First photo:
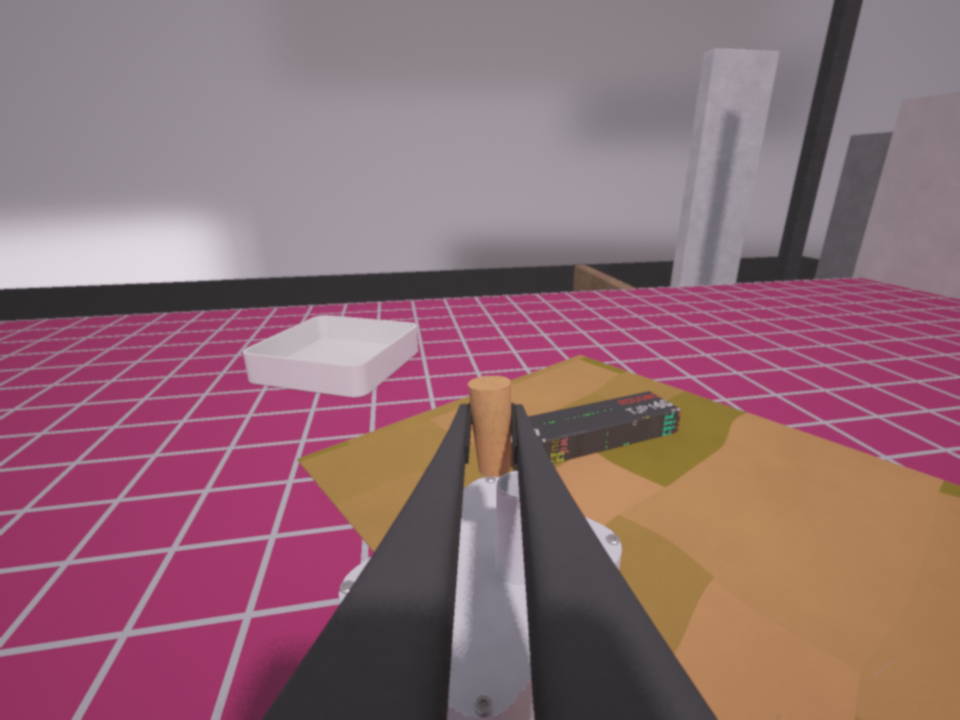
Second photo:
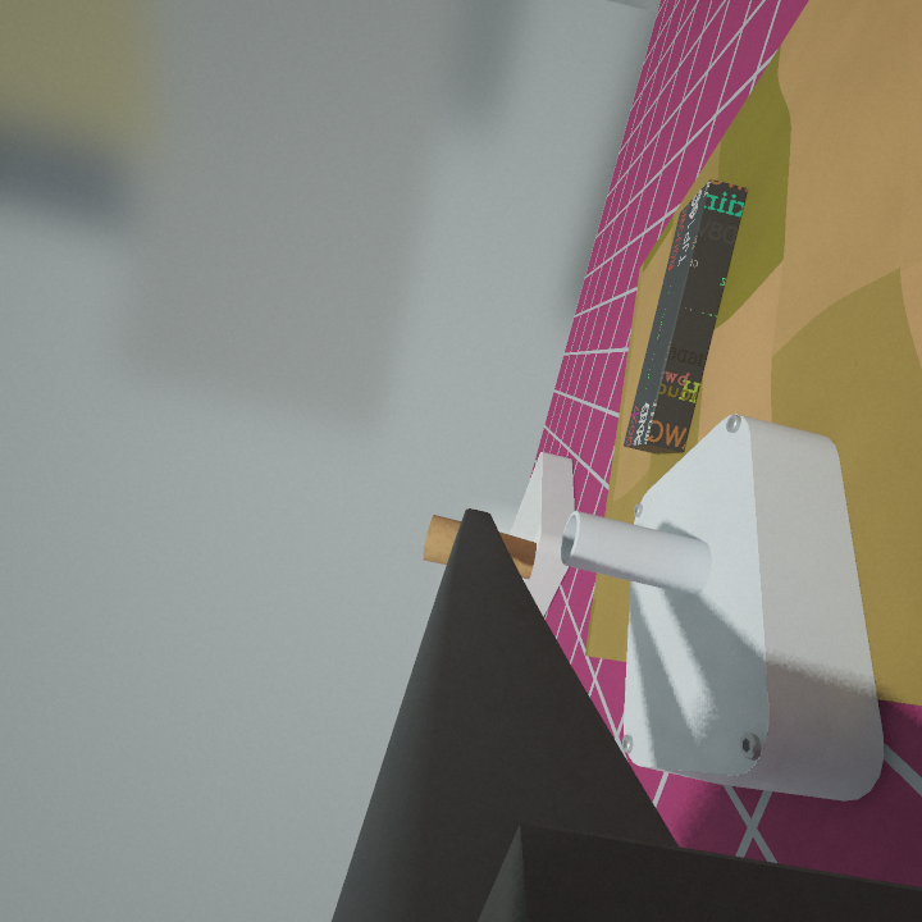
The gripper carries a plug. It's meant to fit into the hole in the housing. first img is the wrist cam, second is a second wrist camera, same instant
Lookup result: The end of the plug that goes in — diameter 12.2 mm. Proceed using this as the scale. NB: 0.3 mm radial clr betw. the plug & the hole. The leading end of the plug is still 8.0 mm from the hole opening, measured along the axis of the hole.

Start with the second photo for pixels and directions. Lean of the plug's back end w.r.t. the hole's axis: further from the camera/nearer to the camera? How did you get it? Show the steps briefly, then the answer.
If it were straight, the plug would be seen about 79° from end-on
It's seen about 85° from end-on
Its back end leans 85 - 79 = 6° further from the camera, so its leading end points nearer to the camera
=> further
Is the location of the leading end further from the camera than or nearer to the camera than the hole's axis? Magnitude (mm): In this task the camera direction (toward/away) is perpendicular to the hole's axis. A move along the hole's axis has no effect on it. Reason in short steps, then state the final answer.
The second photo: leading end at (532, 560), hole at (568, 537)
The first photo: leading end at (494, 468), hole at (518, 484)
Let g be the gap along the axis, d the offset away from the second photo's camera, and s the offset downward in the second photo
s ≈ 8.5 mm
In the second photo it looks 8.1 mm out along the axis: 0.97 g + 0.24 d - 0.01 s = 8.1
In the first photo it looks -8.0 mm across the axis (right is positive): -0.55 d - 0.83 s = -8.0
Solving: g = 8.0 mm, d = 1.7 mm
=> further, 1.7 mm
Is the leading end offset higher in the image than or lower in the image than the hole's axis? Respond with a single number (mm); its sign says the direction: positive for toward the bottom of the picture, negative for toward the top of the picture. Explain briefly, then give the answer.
Leading end at (532, 560), hole at (568, 537)
Gap along the axis ≈ 8.0 mm
Pushed straight in, it lands at (560, 567)
Its miss has a component of 31.1 px toward the bottom of the picture
Scale that way ≈ 3.67 px/mm
Offset = 31.1 / 3.67 = 8.5 mm
=> +8.5
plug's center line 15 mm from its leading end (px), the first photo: (491, 425)
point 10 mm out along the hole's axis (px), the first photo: (519, 458)
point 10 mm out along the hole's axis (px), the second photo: (533, 529)
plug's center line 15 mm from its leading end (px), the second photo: (479, 548)
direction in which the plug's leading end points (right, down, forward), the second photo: [0.97, 0.21, -0.08]
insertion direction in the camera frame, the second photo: [0.97, 0.23, 0.02]
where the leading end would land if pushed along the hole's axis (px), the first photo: (494, 489)
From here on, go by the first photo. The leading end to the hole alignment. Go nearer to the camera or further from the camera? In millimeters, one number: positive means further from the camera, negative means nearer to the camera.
+3.0
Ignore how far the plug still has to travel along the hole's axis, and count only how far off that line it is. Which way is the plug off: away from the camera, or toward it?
toward
